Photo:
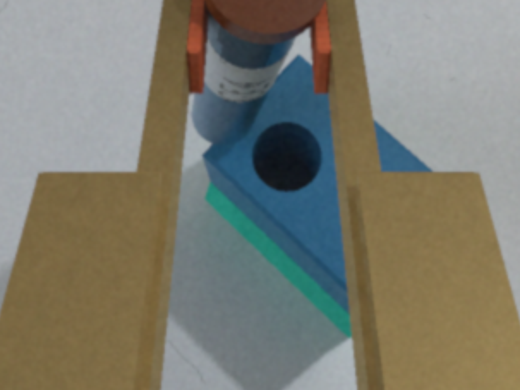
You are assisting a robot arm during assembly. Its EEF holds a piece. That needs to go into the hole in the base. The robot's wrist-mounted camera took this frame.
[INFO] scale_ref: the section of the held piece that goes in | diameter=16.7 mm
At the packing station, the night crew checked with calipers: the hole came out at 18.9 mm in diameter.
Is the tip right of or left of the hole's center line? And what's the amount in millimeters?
17.0 mm left

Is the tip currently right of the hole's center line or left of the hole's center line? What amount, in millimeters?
17.0 mm left

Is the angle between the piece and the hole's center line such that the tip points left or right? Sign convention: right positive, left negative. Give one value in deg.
-6

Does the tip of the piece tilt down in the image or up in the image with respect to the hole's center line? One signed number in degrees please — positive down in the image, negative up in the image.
0

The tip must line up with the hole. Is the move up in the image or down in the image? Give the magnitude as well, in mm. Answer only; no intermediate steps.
9.7 mm down

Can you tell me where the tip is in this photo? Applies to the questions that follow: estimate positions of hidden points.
(222, 114)

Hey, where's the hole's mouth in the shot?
(286, 156)

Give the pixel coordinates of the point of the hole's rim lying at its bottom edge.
(287, 192)

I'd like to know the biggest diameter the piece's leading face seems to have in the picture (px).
57

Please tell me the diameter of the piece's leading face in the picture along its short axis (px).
55

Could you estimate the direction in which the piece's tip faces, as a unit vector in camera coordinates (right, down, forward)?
[-0.11, 0.34, 0.93]

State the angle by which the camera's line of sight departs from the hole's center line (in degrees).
11

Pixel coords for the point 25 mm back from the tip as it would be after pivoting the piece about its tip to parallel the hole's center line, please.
(218, 90)
